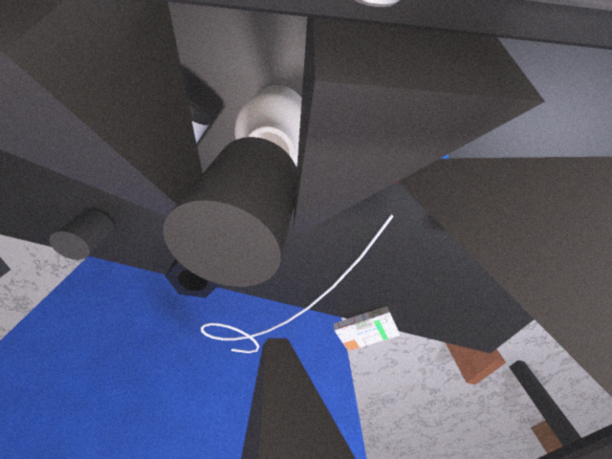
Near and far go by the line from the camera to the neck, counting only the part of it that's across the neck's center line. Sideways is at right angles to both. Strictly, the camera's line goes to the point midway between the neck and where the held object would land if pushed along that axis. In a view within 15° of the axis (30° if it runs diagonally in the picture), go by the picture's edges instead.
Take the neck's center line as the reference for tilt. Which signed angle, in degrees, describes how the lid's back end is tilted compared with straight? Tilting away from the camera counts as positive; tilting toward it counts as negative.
+10°
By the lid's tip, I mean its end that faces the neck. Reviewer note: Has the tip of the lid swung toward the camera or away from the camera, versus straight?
The tip has swung 10° toward the camera.
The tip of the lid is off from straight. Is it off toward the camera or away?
toward
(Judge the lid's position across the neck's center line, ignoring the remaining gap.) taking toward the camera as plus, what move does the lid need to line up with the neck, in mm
-3.8 mm
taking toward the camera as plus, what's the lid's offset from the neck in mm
+3.8 mm
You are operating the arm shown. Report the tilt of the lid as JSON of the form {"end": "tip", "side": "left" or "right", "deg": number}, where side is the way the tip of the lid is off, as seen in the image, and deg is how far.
{"end": "tip", "side": "right", "deg": 5}
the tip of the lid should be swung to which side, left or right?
left
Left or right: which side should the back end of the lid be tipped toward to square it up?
Right
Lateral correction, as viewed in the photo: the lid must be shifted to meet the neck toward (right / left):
Right
